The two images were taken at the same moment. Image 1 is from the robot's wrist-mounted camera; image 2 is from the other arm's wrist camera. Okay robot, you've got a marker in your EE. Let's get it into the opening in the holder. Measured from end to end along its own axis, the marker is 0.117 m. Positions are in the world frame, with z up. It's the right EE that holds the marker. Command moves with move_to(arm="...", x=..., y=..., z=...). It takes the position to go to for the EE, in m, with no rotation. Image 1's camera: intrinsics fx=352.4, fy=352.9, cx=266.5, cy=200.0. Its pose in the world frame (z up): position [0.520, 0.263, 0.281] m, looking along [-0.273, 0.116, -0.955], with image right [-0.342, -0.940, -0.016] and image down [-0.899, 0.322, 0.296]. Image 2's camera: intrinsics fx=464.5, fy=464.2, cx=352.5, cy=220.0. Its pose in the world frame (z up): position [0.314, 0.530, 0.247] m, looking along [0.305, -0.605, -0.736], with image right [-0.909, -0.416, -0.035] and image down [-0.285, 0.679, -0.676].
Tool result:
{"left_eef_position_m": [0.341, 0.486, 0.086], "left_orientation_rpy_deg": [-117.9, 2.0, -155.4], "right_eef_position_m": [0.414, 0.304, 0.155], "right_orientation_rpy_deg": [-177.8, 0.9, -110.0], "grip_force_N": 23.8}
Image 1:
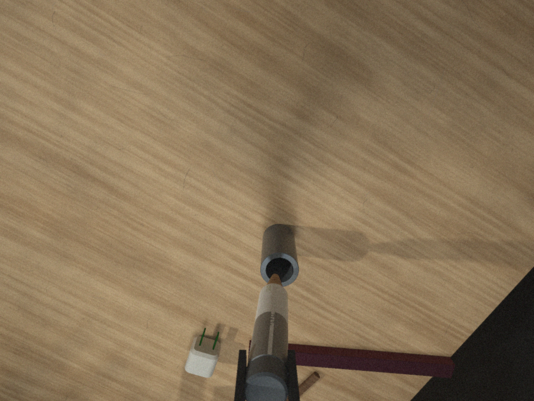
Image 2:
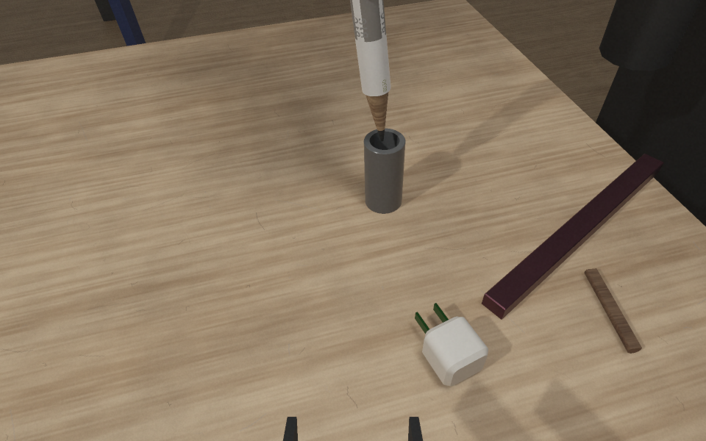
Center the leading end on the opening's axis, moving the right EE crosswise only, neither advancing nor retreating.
move_to(arm="right", x=0.413, y=0.301, z=0.155)
